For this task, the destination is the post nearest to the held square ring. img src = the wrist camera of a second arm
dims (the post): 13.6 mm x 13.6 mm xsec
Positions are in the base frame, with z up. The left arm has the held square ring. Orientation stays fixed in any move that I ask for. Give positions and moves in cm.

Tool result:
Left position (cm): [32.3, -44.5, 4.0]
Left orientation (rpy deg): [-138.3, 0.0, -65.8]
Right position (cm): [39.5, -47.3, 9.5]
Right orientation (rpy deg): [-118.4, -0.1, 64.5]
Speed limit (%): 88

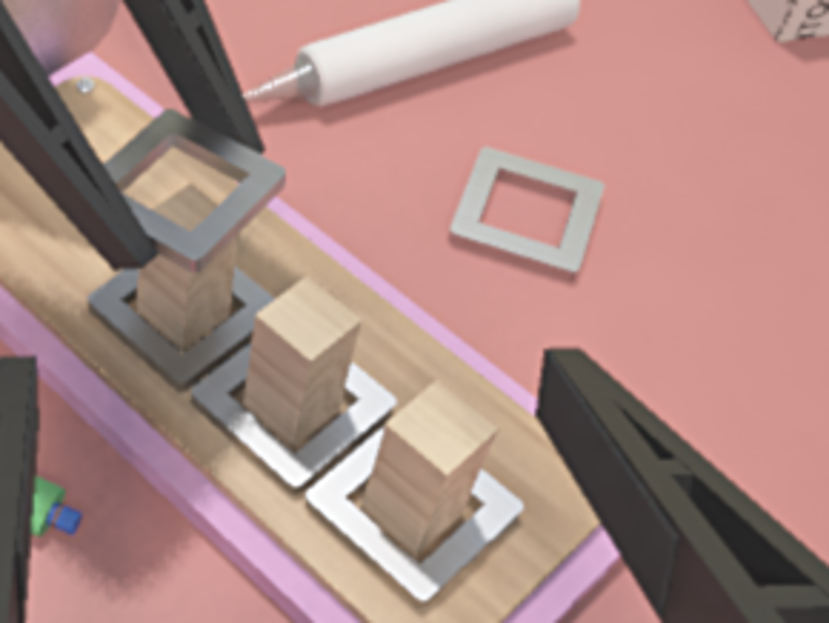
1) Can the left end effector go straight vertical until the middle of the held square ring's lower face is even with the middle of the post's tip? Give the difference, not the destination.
[0.0, 0.0, -0.3]
